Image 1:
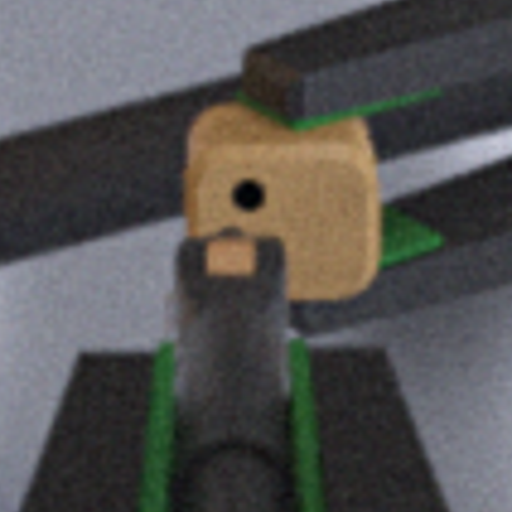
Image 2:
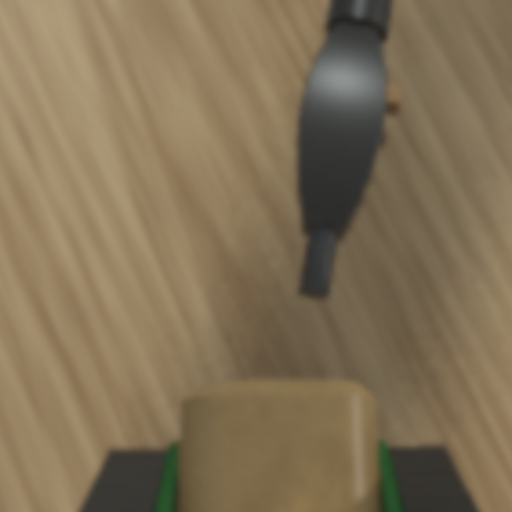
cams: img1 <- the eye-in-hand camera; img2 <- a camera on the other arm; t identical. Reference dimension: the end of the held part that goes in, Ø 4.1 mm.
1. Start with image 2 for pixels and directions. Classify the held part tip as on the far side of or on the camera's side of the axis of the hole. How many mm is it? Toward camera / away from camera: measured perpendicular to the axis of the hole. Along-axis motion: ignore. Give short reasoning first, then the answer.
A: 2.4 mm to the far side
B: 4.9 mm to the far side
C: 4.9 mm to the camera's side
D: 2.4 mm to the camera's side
Image 2: tip at [313, 295], hole at [314, 403]
Image 1: tip at [230, 242], hole at [248, 195]
Let g be the gap along the axis, d the offset away from image 2's camera, and s the offset to the right in image 2
s ≈ 0.1 mm
In image 2 it looks 13.0 mm out along the axis: 0.99 g - 0.15 d = 13.0
In image 1 it looks -2.4 mm across the axis (right is positive): -1.0 d + 0.06 s = -2.4
Solving: g = 13.5 mm, d = 2.4 mm
Answer: A
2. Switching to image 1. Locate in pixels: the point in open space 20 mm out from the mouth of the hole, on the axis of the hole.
[251, 268]
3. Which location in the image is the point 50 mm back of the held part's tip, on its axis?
[232, 401]
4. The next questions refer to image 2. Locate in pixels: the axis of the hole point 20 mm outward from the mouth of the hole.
[311, 240]
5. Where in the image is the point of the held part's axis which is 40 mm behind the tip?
[357, 27]
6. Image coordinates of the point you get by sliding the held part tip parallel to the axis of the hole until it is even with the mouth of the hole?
[315, 407]
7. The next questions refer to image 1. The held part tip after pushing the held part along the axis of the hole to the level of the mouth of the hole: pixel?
[230, 194]
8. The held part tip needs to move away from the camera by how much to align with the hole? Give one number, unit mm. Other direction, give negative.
0.2
